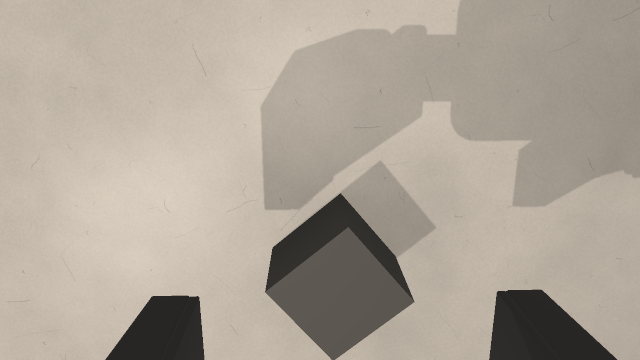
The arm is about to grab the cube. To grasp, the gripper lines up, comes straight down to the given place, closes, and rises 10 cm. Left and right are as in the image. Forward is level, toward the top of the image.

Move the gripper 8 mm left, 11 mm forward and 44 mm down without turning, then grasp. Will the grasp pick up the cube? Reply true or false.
false
